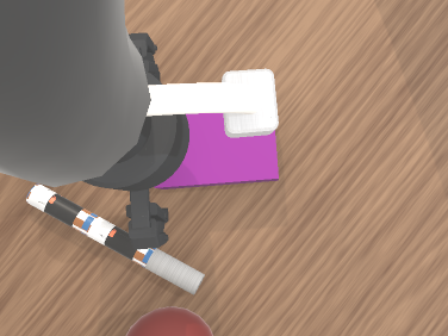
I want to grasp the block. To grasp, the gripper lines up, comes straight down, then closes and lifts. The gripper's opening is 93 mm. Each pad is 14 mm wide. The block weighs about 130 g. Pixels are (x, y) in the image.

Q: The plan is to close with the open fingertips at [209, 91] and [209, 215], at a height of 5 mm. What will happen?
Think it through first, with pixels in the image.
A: Way in: clear.
The fingers overlap it by 27 mm from their tips.
Width at the pads: 53 mm
Once gripped, the pads press on it head-on.
Weight: about 130 g
Center of mass: [216, 147], 7 mm horizontally from the middle of where it's gripped
The pads can hold that.
Answer: It's held firmly, and lifts cleanly.
